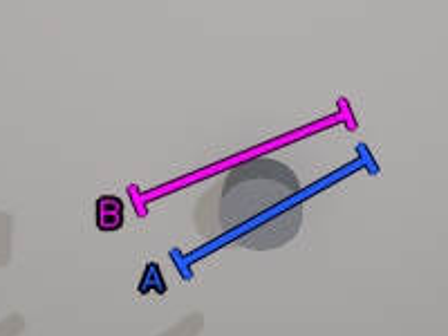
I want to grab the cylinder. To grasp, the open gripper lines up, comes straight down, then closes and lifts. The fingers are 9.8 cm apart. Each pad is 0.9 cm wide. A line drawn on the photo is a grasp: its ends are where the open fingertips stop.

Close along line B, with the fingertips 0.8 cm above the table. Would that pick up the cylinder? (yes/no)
no
